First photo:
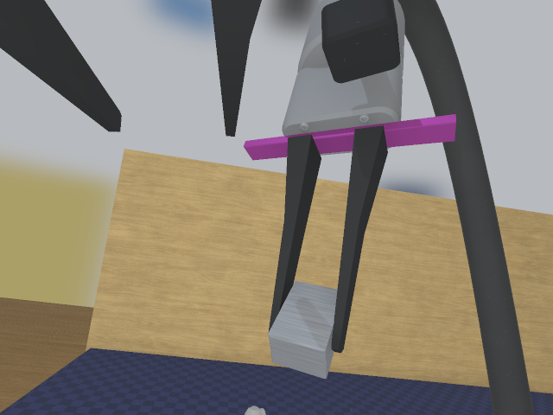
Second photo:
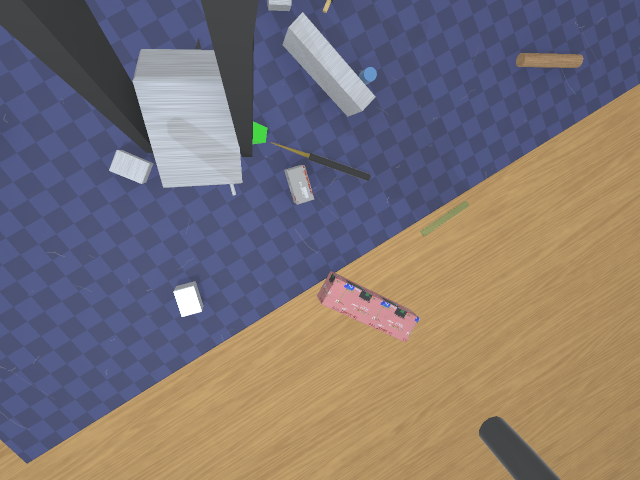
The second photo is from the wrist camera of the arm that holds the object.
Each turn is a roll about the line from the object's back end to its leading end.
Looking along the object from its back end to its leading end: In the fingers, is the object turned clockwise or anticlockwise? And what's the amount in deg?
anticlockwise, 8°

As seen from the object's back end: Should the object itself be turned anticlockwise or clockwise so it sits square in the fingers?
clockwise

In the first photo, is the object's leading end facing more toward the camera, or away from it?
toward
